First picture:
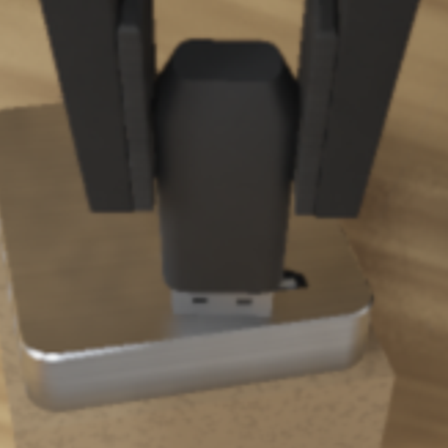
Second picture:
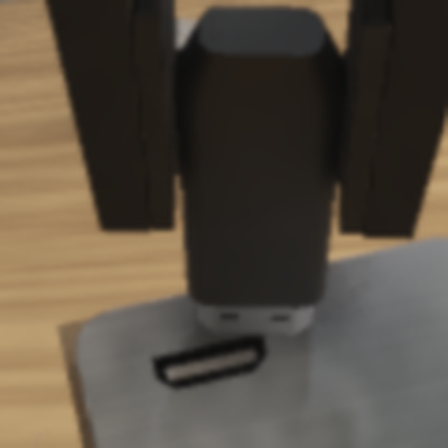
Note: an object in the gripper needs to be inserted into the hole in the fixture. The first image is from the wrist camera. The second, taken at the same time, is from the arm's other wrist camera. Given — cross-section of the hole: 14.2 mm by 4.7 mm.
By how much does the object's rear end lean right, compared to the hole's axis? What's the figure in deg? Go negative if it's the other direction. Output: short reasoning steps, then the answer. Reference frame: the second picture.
Tip at [255, 319]
50 mm back along its center line: [261, 34]
If it were straight, that would be at [248, 178]
The difference has a component of 12.2 px right
At about 11.18 px/mm, that's 12.2 / 11.18 = 1.1 mm
Its rear end leans asin(1.1 / 50) = 1° that way, so its tip points left
So: 1
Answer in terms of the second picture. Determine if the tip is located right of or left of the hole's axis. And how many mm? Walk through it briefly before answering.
Tip at [255, 319], hole at [211, 363]
Gap along the axis ≈ 0.8 mm
Pushed straight in, it lands at [255, 321]
Its miss has a component of 43.9 px right
Scale that way ≈ 8.06 px/mm
Offset = 43.9 / 8.06 = 5.4 mm
So: right, 5.4 mm
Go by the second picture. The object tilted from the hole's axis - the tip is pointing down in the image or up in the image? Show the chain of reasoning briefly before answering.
Tip at [255, 319]
50 mm back along its center line: [261, 34]
If it were straight, that would be at [248, 178]
The difference has a component of 153.9 px up in the image
At about 10.61 px/mm, that's 153.9 / 10.61 = 14.5 mm
Its rear end leans asin(14.5 / 50) = 17° that way, so its tip points down in the image
So: down
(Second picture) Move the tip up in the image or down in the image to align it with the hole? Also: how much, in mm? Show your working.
Tip at [255, 319], hole at [211, 363]
Gap along the axis ≈ 0.8 mm
Pushed straight in, it lands at [255, 321]
Its miss has a component of 42.1 px up in the image
Scale that way ≈ 7.86 px/mm
Offset = 42.1 / 7.86 = 5.4 mm
So: down, 5.4 mm
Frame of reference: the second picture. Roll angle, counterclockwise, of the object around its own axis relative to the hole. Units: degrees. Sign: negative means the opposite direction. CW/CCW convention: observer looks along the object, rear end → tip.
-14
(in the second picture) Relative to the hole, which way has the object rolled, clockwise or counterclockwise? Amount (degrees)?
clockwise, 14°
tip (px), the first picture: [222, 302]
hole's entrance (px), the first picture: [258, 282]
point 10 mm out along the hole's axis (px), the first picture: [262, 230]
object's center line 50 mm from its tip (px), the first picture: [227, 64]
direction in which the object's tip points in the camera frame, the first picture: [-0.03, 0.43, 0.90]
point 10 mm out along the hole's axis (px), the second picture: [207, 344]
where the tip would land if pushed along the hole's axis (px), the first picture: [221, 306]
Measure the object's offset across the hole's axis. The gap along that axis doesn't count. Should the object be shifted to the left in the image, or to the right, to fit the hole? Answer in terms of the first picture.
It should be shifted to the right.
